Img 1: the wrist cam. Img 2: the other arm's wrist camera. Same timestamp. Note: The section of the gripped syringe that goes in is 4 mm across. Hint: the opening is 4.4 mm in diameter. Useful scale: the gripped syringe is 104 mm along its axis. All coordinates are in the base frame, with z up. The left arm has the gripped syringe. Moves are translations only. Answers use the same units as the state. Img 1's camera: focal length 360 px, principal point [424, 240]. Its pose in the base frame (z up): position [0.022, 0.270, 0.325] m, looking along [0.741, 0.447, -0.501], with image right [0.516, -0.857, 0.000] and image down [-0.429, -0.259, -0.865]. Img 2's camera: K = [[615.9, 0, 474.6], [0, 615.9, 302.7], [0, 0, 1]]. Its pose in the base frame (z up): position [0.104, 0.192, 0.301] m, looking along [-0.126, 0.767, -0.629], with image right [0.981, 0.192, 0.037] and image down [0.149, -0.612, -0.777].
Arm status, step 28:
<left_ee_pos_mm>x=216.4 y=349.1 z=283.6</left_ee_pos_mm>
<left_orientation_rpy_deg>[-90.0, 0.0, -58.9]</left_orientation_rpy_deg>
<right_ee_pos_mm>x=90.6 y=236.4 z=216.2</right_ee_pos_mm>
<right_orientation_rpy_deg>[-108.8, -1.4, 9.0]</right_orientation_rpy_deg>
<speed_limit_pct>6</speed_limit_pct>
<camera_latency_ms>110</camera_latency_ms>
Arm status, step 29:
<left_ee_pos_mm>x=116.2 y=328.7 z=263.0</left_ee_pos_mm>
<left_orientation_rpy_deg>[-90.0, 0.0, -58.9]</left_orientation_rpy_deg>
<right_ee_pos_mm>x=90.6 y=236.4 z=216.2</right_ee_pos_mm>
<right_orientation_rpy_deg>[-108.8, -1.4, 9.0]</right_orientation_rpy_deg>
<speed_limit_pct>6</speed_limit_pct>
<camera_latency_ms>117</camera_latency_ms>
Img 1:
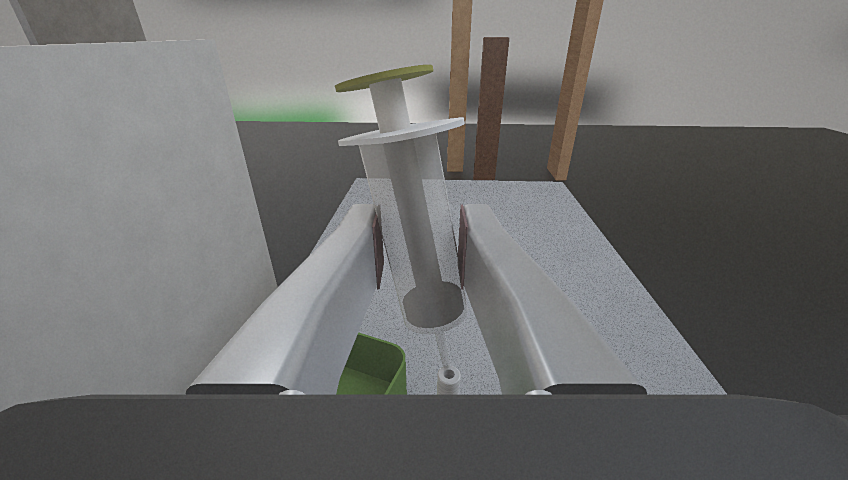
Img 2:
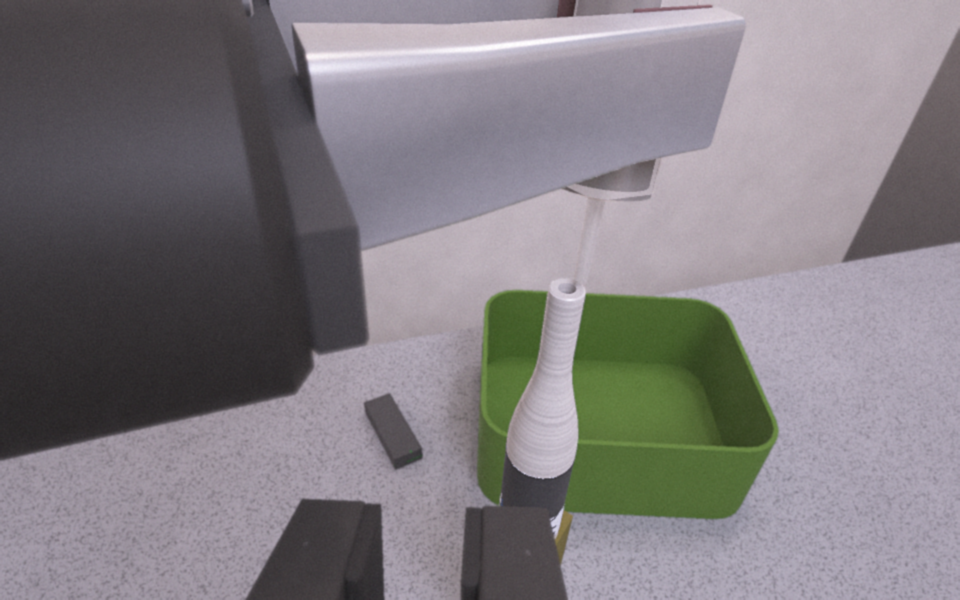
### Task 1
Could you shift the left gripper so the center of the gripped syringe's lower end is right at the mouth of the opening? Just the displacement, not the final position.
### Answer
x=-2.7 y=-2.4 z=-0.5
